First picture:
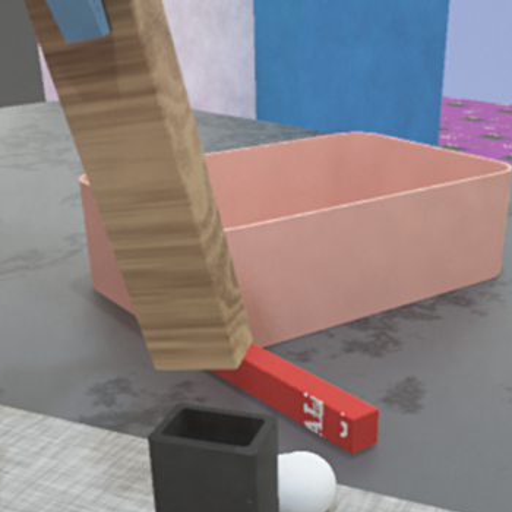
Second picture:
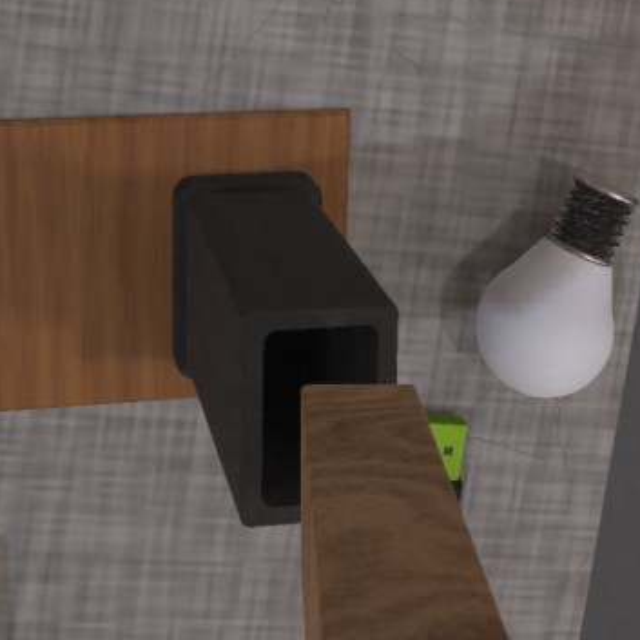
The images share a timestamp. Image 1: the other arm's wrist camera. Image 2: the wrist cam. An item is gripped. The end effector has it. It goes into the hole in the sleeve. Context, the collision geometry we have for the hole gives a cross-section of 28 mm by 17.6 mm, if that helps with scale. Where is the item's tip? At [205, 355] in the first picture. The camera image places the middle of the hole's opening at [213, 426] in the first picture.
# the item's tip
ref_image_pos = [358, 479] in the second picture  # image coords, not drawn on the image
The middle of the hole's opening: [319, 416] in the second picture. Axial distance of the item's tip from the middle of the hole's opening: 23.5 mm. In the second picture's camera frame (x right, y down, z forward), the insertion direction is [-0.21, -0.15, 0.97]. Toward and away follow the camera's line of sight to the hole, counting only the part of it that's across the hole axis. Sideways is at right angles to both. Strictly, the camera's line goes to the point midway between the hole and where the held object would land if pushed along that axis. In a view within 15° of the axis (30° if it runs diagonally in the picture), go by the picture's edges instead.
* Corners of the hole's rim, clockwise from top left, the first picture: [182, 407], [266, 419], [248, 447], [159, 434]
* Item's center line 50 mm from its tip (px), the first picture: [154, 193]
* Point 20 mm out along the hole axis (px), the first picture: [210, 367]
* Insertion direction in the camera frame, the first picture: [0.01, 0.87, 0.49]
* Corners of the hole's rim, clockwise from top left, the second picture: [263, 331], [378, 324], [374, 498], [261, 508]
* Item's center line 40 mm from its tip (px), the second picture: [381, 600]
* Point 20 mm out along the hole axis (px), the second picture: [351, 478]
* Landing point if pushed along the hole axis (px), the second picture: [320, 406]
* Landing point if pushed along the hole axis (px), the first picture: [209, 426]

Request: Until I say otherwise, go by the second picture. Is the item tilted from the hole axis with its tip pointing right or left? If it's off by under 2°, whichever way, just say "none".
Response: Right

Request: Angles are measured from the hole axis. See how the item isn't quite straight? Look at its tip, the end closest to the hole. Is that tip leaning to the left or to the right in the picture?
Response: Right

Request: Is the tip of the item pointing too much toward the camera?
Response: No

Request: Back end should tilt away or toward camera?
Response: away

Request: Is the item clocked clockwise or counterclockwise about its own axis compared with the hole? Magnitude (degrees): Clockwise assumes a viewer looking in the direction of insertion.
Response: 0°

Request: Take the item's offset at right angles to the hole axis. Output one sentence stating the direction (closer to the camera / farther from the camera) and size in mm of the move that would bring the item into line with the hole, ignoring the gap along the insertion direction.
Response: Move it 1.4 mm farther from the camera.

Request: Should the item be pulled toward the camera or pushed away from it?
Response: pushed

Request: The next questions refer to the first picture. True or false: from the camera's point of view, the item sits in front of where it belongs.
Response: False

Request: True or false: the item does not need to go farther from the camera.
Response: True
